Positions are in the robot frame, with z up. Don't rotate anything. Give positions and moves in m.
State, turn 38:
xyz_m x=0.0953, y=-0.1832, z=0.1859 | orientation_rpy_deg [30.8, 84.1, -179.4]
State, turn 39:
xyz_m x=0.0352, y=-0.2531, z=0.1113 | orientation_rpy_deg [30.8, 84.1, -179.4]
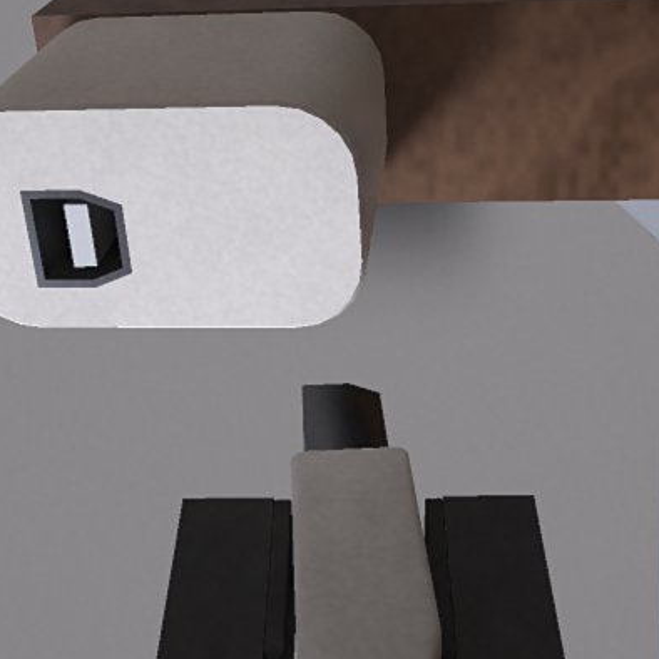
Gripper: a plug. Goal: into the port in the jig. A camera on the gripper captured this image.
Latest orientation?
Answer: [30.8, 84.1, -179.4]
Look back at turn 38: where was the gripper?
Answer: x=0.0953, y=-0.1832, z=0.1859
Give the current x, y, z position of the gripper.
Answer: x=0.0352, y=-0.2531, z=0.1113
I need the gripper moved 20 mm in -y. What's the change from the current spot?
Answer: x=0.0000, y=-0.0200, z=0.0000
